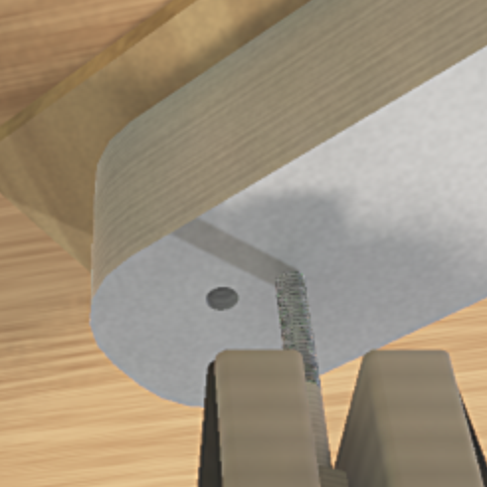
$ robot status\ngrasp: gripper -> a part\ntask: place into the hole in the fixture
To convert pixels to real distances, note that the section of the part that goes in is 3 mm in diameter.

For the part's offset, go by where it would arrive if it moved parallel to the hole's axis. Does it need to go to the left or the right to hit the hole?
left
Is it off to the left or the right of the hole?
right
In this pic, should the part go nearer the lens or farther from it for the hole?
Farther
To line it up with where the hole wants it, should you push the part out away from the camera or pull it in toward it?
Push out
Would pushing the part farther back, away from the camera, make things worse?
No
